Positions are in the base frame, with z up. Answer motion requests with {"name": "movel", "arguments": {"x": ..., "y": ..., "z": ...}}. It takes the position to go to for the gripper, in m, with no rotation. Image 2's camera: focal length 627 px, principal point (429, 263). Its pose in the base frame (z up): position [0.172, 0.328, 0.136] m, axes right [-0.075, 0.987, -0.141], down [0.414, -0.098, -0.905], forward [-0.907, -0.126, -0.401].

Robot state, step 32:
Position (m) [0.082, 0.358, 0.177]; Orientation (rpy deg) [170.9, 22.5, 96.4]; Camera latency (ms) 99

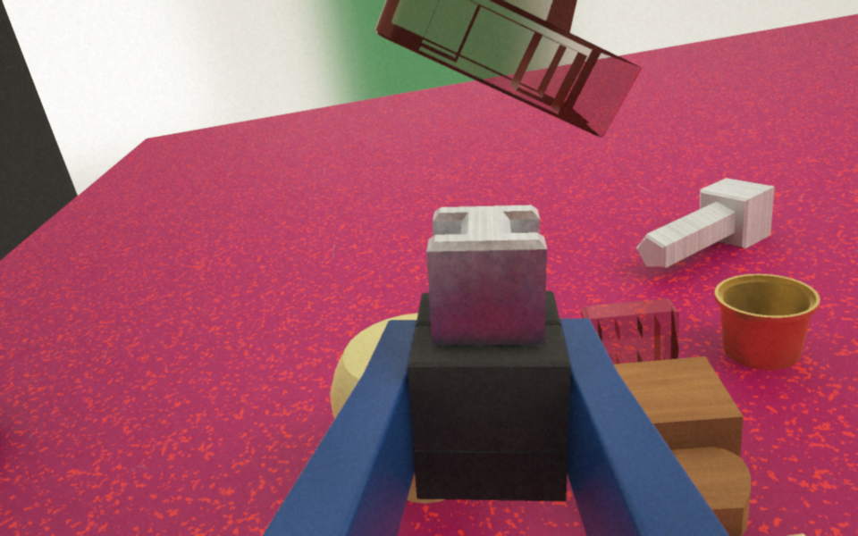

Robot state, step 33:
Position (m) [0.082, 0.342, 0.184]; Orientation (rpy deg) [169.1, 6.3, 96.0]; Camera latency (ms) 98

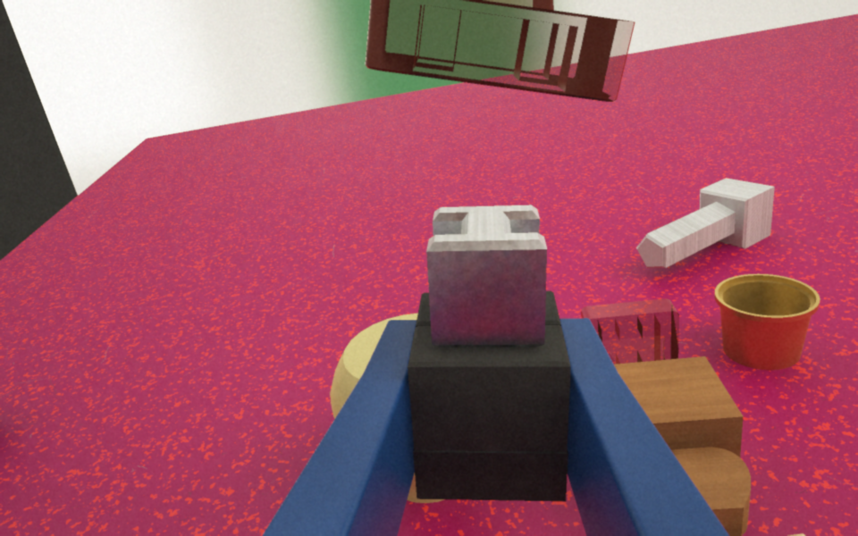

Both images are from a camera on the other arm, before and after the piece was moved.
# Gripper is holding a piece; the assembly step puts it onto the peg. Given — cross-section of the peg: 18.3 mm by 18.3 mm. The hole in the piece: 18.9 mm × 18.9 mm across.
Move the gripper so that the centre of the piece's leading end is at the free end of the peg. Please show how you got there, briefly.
Now at [0.082, 0.342, 0.184]
Move by [-0.008, -0.002, -0.025]
x: 0.082 - 0.008 = 0.074
y: 0.342 - 0.002 = 0.340
z: 0.184 - 0.025 = 0.159
So: {"name": "movel", "arguments": {"x": 0.074, "y": 0.340, "z": 0.159}}

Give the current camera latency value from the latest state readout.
98 ms

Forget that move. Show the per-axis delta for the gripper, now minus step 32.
[0.000, -0.016, 0.007]
